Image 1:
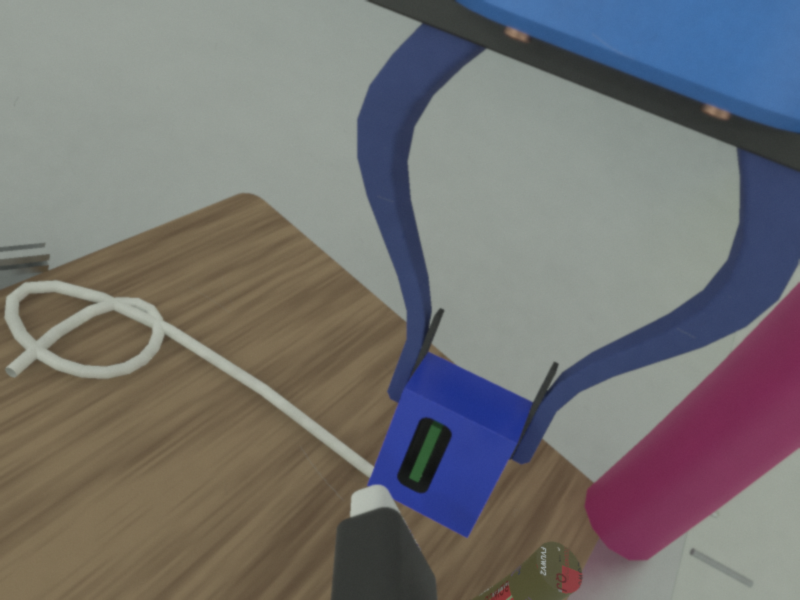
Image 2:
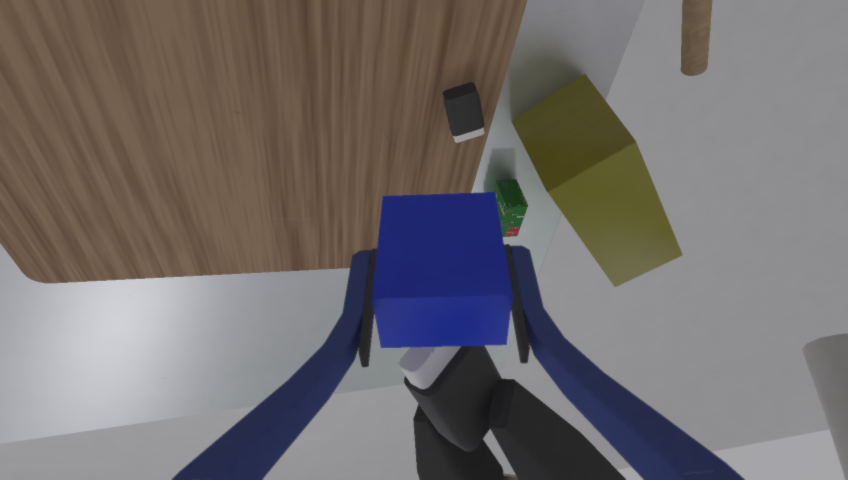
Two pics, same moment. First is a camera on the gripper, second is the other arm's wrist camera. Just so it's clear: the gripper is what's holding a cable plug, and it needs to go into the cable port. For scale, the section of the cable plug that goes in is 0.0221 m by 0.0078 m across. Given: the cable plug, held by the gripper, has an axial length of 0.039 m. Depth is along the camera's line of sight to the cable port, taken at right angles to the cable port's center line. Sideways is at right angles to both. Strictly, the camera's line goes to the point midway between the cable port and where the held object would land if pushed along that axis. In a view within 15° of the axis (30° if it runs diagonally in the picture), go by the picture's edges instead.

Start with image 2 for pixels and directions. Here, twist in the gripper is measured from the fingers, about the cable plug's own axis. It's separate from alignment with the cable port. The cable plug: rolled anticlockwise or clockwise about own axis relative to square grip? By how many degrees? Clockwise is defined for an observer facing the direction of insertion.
23° anticlockwise
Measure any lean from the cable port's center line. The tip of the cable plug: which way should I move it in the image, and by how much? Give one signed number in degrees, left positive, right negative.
-20°
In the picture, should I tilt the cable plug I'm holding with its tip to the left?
No
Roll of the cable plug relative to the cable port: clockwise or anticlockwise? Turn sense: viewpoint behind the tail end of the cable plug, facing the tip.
Anticlockwise
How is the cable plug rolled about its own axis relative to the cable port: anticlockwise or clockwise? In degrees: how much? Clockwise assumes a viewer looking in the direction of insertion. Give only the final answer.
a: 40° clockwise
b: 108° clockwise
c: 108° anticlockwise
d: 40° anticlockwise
d
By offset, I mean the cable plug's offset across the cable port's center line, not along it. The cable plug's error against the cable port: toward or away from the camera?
Away
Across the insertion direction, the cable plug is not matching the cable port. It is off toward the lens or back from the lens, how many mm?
Back from the lens, 2.0 mm.
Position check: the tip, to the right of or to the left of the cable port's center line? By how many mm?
0.2 mm right
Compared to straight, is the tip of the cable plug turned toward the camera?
No
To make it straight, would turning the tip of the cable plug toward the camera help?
Yes
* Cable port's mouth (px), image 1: [423, 456]
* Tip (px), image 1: [387, 525]
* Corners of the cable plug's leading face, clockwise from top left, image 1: [347, 493], [383, 481], [424, 555], [390, 566]
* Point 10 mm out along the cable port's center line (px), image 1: [408, 484]
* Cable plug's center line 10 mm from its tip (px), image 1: [387, 562]
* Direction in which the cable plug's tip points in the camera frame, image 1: [-0.02, -0.44, 0.90]
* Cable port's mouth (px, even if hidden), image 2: [426, 293]
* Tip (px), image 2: [430, 338]
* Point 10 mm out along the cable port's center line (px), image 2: [428, 318]
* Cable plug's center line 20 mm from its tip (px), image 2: [456, 381]
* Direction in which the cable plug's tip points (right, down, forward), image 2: [-0.40, -0.75, -0.53]
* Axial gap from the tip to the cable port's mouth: 21.3 mm
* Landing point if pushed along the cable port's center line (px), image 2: [426, 286]
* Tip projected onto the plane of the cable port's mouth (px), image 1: [421, 462]
